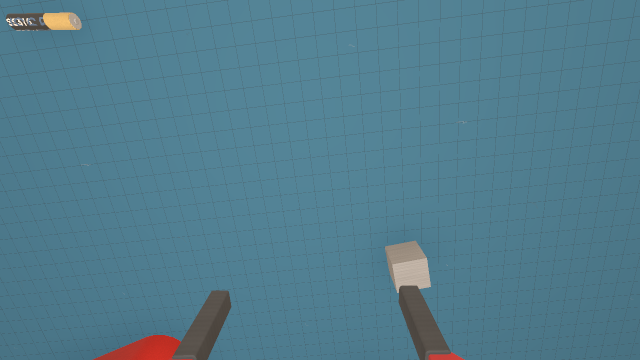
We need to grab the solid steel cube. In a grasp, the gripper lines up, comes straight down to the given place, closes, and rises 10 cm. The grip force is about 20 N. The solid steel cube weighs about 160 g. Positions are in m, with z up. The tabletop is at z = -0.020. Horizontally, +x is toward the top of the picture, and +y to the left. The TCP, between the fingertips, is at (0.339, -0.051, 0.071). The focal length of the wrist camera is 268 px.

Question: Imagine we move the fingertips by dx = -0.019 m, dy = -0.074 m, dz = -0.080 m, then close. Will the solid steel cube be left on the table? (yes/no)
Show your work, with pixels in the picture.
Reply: Open fingertips: (349, 252) and (458, 248)
Their height above the table: 0.011 m
Way in: clear.
The fingers overlap it by 0.017 m from their tips.
Width at the pads: 0.027 m
Once gripped, the pads press on it about 5° from head-on.
Weight: about 160 g
Center of mass: (406, 265), 0.013 m horizontally from the middle of where it's gripped
The pads can hold that.
Answer: no
